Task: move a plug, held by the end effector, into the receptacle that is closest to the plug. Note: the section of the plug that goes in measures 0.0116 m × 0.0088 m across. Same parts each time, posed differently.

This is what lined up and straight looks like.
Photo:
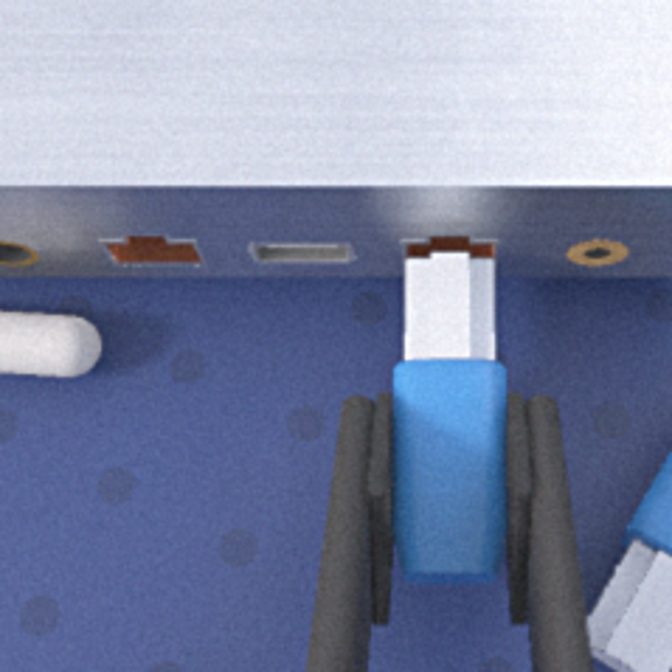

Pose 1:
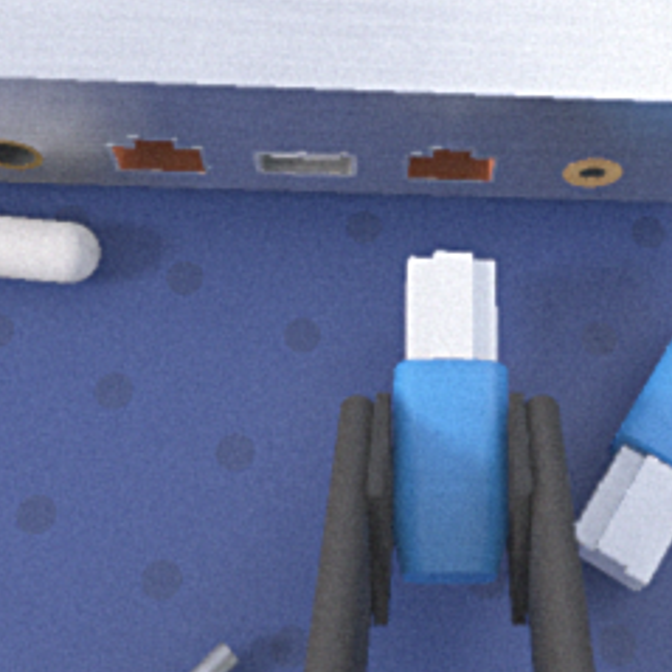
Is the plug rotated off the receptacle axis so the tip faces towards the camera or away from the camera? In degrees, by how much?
0°
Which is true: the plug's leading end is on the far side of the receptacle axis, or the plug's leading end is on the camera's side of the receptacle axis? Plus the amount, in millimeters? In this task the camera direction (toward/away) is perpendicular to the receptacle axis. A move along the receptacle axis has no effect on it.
0.0 mm
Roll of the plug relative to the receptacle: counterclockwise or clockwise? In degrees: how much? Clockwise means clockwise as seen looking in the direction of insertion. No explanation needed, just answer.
0°
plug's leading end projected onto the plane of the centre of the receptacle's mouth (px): (450, 168)
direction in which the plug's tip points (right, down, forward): [0.00, -0.93, 0.37]
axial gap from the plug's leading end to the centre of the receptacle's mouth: 15.2 mm

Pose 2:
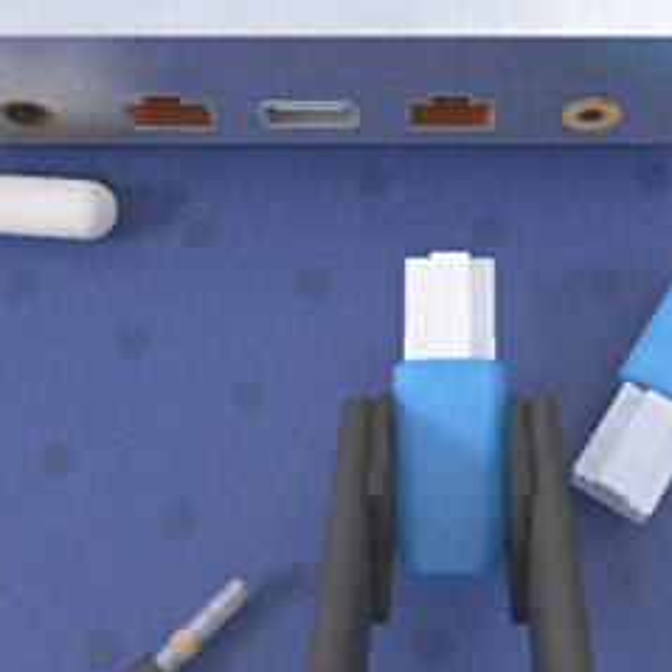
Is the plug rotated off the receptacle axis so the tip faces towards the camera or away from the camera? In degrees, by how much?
0°
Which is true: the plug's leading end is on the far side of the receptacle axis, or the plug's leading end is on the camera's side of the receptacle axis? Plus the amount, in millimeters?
0.0 mm
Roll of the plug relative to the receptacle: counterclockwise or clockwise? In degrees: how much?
0°
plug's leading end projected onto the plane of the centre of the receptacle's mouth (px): (449, 115)
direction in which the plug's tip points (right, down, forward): [0.00, -0.93, 0.37]
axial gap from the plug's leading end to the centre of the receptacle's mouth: 23.9 mm
